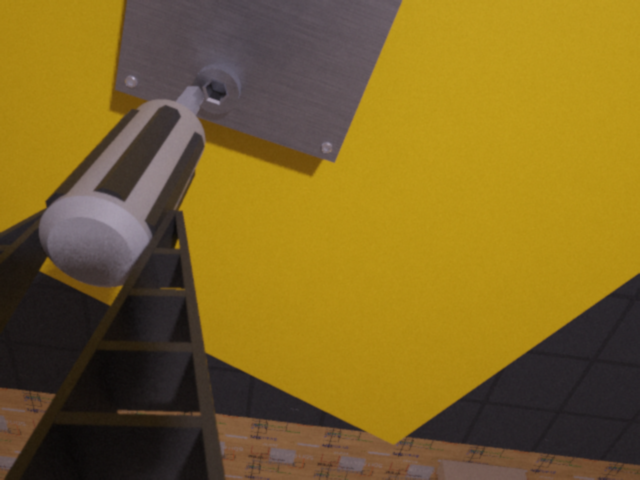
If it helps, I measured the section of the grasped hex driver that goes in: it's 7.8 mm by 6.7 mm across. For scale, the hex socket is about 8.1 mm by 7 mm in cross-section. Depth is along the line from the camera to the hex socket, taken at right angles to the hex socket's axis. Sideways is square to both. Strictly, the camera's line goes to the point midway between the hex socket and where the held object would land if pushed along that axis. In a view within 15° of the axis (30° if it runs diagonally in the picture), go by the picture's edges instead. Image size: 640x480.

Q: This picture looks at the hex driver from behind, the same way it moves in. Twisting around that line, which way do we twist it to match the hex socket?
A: Clockwise.
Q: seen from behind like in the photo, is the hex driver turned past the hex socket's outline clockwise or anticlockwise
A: anticlockwise
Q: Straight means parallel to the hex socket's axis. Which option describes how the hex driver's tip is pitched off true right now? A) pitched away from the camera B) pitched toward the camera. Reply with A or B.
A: A
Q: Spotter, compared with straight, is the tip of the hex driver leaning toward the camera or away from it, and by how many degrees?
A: Away from the camera, 2.0°
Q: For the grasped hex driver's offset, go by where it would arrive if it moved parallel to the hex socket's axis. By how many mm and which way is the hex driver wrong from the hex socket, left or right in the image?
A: 5.7 mm left
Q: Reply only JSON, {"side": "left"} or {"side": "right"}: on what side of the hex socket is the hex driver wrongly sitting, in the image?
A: {"side": "left"}
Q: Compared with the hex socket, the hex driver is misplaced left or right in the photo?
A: Left
